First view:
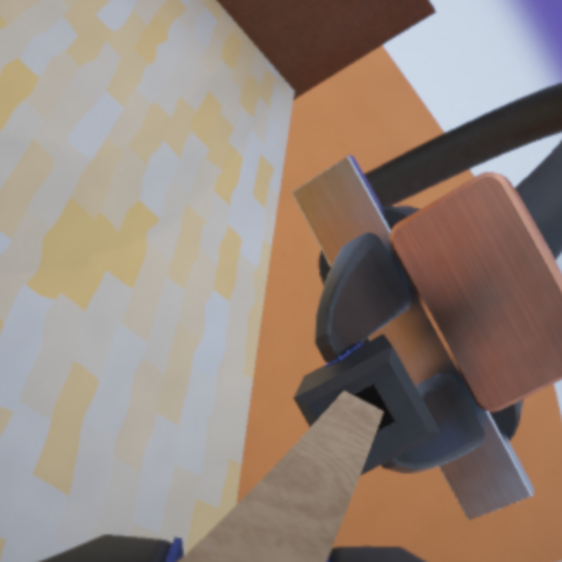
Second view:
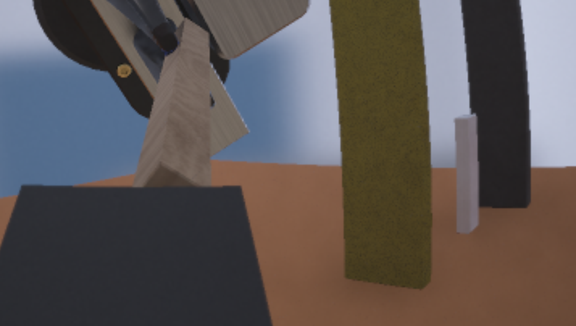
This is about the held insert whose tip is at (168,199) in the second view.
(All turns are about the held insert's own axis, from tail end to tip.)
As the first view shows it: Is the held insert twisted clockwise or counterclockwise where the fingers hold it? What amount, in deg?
clockwise, 28°
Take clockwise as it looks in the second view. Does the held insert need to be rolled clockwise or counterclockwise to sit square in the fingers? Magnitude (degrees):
clockwise, 28°
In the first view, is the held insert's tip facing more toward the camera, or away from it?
away
